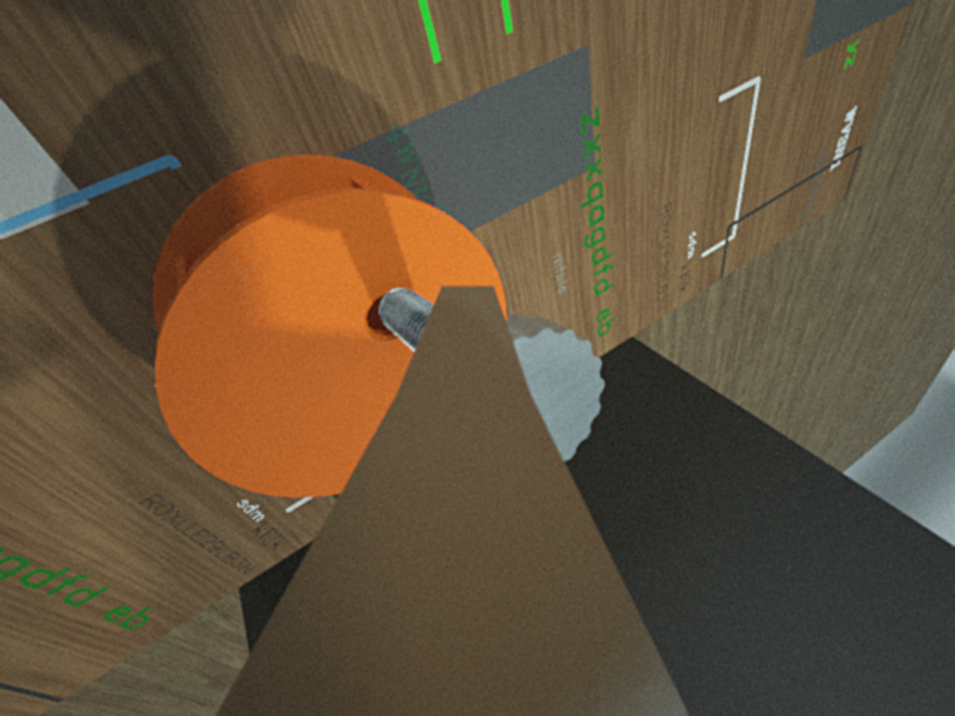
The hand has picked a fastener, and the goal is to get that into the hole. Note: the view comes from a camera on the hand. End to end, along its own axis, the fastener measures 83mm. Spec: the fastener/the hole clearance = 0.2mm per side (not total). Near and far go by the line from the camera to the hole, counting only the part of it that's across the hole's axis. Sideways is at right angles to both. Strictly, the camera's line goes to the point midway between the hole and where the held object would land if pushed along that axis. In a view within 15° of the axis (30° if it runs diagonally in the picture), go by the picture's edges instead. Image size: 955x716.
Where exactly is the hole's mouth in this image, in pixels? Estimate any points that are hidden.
(389, 317)
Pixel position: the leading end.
(399, 308)
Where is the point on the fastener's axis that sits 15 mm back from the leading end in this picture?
(415, 320)
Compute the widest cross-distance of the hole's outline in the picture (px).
45
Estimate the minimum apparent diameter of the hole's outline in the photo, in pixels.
38
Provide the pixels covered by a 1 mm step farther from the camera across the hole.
2.3
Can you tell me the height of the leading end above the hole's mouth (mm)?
1
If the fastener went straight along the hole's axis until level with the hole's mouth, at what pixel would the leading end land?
(397, 306)
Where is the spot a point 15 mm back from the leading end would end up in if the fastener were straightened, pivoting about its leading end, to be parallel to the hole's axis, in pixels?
(416, 327)
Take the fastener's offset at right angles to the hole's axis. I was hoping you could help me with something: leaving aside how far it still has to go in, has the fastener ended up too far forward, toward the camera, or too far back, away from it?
forward
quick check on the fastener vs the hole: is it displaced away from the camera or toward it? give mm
toward the camera, 2 mm
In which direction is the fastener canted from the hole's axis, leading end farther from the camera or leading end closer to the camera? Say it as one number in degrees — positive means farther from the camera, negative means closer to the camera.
9
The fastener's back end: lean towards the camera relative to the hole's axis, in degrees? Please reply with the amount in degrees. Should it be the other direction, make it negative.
9
